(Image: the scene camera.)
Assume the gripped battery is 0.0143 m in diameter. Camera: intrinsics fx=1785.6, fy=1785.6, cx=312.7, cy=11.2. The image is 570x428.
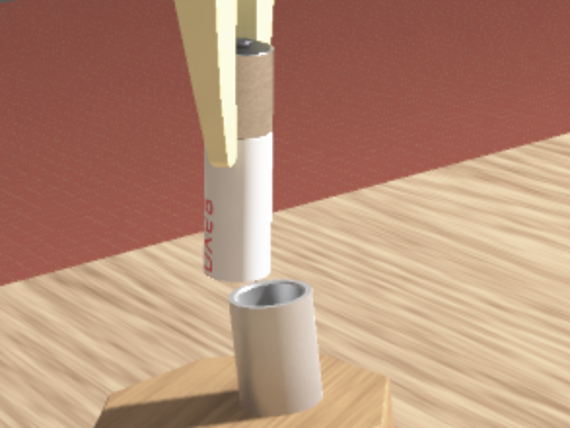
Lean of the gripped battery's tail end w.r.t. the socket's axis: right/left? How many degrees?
6.8° right

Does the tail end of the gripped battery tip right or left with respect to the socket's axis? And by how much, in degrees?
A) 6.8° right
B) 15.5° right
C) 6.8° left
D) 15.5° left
A

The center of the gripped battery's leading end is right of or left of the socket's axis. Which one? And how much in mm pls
6.7 mm left

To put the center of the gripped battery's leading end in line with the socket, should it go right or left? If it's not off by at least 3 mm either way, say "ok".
right

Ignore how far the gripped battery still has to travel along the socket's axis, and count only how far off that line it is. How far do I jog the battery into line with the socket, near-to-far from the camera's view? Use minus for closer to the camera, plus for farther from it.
+7.0 mm

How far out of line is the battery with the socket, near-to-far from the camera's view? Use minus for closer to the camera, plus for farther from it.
-7.0 mm

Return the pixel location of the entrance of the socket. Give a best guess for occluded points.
(269, 293)

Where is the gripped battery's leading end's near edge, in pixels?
(237, 284)

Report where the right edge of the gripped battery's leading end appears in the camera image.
(269, 271)

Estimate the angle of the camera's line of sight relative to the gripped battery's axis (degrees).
68.9

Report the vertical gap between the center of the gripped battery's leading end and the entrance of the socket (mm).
8.1

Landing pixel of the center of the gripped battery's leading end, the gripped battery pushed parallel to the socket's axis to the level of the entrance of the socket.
(240, 307)

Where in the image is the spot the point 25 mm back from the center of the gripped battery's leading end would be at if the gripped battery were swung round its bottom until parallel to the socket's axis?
(224, 159)
